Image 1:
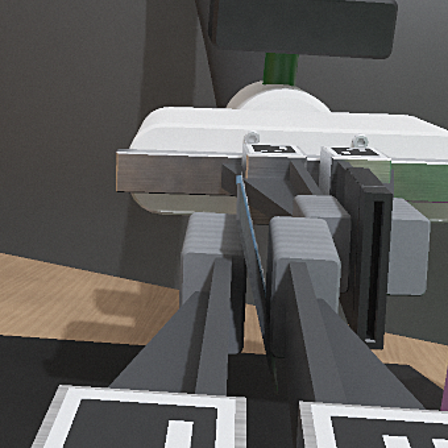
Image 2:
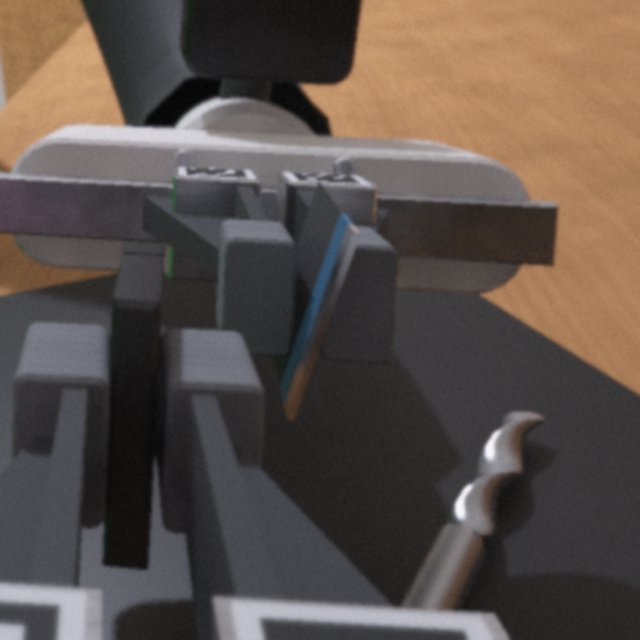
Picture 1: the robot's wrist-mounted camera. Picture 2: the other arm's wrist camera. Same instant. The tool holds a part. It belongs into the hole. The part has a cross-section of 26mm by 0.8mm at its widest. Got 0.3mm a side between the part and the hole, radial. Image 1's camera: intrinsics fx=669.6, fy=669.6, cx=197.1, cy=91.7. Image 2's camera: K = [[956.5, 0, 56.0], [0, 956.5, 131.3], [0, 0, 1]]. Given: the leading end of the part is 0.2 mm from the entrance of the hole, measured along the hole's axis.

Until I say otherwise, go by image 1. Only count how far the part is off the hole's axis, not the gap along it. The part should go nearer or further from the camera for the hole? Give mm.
Further, 13 mm.
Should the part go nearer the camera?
No
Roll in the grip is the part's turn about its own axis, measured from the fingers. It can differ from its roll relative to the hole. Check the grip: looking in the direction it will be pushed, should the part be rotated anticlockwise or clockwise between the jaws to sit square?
It should be rotated clockwise between the jaws.
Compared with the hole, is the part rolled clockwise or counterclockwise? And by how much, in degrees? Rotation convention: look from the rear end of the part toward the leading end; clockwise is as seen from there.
14.5° counterclockwise
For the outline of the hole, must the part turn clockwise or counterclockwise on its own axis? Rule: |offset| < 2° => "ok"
clockwise
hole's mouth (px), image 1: x=374, y=272
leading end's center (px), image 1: x=253, y=237
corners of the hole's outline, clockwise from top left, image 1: x=374, y=202, x=382, y=202, x=374, y=340, x=366, y=340
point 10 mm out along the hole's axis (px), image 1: x=386, y=293
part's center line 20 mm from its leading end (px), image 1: x=255, y=276
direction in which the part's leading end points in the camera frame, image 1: [0.06, -0.09, 0.99]
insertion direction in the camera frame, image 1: [0.06, -0.09, 0.99]
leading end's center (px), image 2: x=323, y=327
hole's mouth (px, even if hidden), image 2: x=139, y=355
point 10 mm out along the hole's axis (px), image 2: x=142, y=329
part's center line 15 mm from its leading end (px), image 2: x=307, y=291
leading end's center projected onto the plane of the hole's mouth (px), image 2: x=323, y=328
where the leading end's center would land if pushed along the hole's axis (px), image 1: x=253, y=237
